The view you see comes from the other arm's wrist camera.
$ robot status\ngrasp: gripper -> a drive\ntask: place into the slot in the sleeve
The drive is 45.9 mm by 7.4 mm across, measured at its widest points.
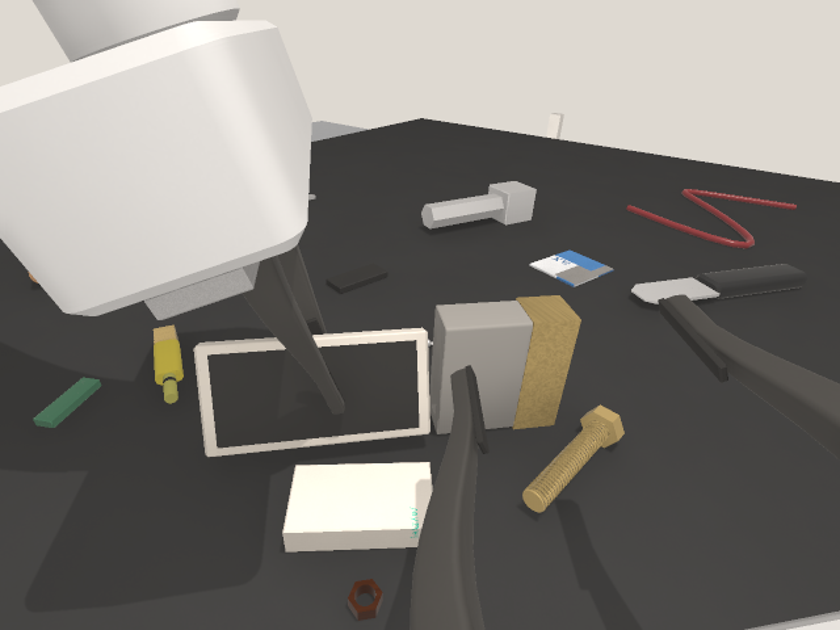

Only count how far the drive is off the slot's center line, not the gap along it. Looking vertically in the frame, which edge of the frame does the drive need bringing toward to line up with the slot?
The top edge
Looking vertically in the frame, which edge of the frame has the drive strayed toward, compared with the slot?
The bottom edge
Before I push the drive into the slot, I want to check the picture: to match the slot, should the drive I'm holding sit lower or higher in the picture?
higher
